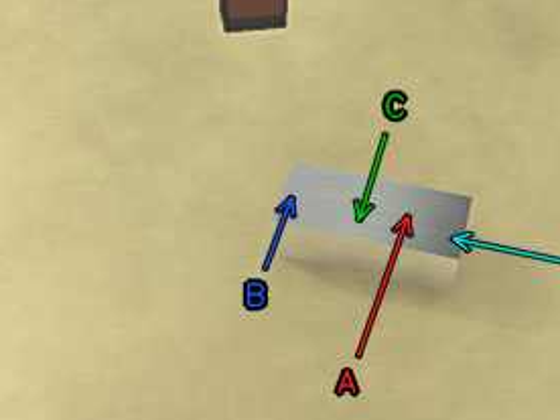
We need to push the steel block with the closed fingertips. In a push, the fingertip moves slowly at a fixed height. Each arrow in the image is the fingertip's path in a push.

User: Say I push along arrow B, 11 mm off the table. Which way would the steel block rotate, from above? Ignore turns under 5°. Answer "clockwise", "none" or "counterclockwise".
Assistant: clockwise
